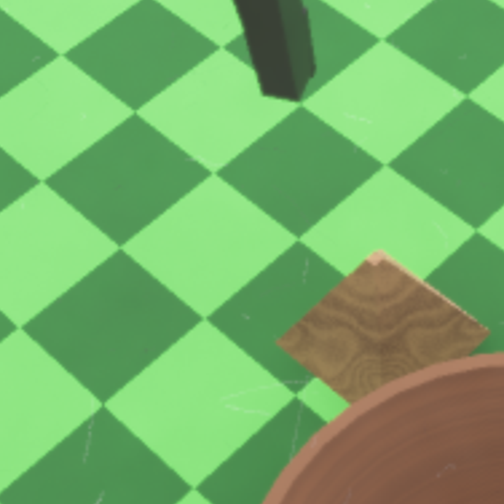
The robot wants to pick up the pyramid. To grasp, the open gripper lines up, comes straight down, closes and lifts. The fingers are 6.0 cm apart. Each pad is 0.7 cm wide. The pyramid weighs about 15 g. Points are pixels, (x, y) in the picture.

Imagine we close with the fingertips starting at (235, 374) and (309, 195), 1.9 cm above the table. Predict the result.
The fingers miss it, and close on air.
